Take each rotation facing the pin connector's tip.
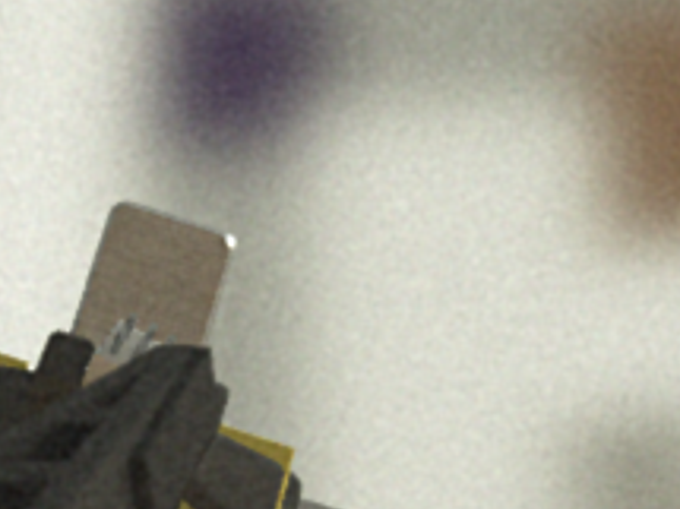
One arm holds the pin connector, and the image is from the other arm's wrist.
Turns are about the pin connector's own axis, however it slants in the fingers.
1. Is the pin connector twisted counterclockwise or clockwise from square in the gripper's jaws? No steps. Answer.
clockwise
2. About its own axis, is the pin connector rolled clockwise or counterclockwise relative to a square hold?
clockwise
